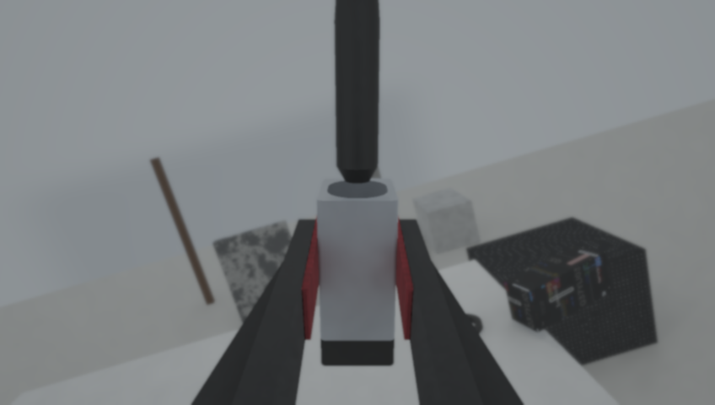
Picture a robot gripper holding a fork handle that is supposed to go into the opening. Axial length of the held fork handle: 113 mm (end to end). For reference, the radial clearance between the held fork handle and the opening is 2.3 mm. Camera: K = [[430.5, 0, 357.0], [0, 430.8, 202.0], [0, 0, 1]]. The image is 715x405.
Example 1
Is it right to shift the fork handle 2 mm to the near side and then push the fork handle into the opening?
Not yet. Twist the fork handle 3° counterclockwise, as seen from its tail end. Then make that move, and slide it straight in.
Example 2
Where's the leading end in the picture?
(357, 179)
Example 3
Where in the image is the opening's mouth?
(357, 188)
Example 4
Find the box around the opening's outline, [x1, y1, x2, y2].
[327, 180, 387, 198]
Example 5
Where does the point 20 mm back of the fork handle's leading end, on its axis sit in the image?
(357, 98)
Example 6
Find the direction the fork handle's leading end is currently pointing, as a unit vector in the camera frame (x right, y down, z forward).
[0.00, 0.96, 0.27]
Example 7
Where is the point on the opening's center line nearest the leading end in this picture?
(357, 181)
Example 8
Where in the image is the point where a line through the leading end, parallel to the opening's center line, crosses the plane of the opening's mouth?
(357, 186)
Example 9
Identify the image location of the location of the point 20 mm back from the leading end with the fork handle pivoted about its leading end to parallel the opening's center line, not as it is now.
(357, 98)
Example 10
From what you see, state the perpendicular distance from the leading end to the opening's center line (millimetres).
2 mm
